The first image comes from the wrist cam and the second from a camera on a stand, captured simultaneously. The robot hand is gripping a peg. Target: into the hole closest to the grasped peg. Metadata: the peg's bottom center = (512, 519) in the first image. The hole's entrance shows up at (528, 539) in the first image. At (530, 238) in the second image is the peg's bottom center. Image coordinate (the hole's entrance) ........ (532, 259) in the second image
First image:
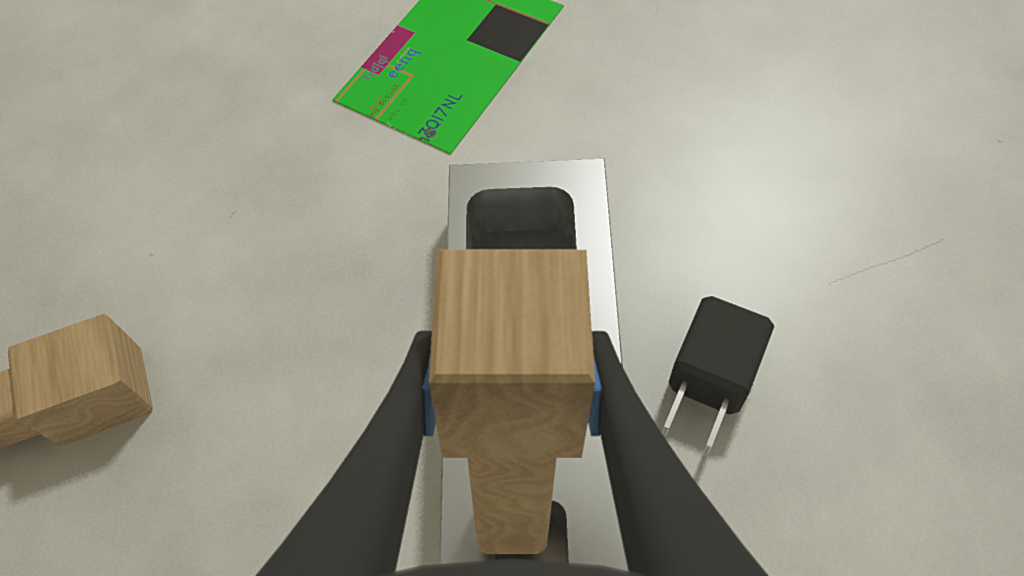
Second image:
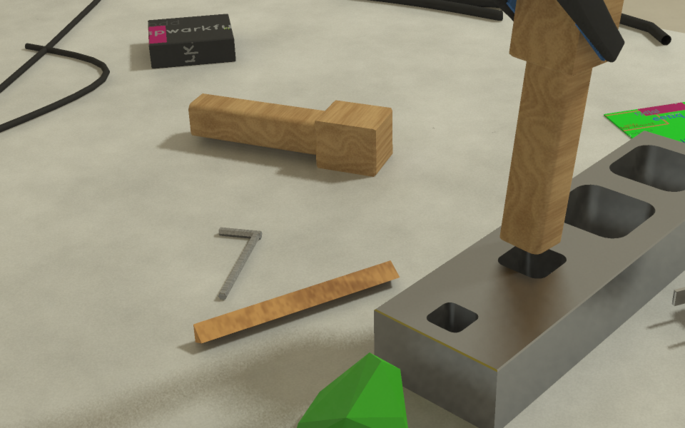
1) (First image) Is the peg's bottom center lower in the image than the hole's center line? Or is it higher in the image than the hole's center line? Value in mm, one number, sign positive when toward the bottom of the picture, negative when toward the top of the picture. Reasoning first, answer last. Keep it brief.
Bottom at (512, 519), hole at (528, 539)
Gap along the axis ≈ 5.4 mm
Pushed straight in, it lands at (512, 524)
Its miss has a component of 15.6 px toward the top of the picture
Scale that way ≈ 3.98 px/mm
Offset = 15.6 / 3.98 = 3.9 mm
Answer: -3.9
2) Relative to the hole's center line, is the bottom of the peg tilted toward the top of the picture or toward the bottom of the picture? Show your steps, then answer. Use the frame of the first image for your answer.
Bottom at (512, 519)
50 mm back along its center line: (512, 437)
If it were straight, that would be at (501, 457)
The difference has a component of 20.6 px toward the top of the picture
At about 4.83 px/mm, that's 20.6 / 4.83 = 4.3 mm
Its rear end leans asin(4.3 / 50) = 5° that way, so its bottom points toward the bottom of the picture
Answer: Down
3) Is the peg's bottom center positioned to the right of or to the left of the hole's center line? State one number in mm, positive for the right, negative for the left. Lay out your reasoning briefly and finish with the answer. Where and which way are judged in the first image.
Bottom at (512, 519), hole at (528, 539)
Gap along the axis ≈ 5.4 mm
Pushed straight in, it lands at (512, 524)
Its miss has a component of 15.6 px to the left
Scale that way ≈ 3.91 px/mm
Offset = 15.6 / 3.91 = 4.0 mm
Answer: -4.0
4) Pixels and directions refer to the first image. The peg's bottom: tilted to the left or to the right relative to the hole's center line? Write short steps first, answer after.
Bottom at (512, 519)
50 mm back along its center line: (512, 437)
If it were straight, that would be at (501, 457)
The difference has a component of 10.8 px to the right
At about 4.99 px/mm, that's 10.8 / 4.99 = 2.2 mm
Its rear end leans asin(2.2 / 50) = 3° that way, so its bottom points to the left
Answer: Left
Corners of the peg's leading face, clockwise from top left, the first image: (478, 485), (545, 485), (547, 554), (476, 554)
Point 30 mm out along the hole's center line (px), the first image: (525, 509)
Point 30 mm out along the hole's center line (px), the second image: (537, 185)
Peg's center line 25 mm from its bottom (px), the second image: (540, 176)
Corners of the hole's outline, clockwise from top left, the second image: (492, 261), (524, 239), (571, 258), (540, 281)
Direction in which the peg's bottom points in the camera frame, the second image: [-0.06, 0.88, 0.47]
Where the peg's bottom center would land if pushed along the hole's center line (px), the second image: (529, 251)
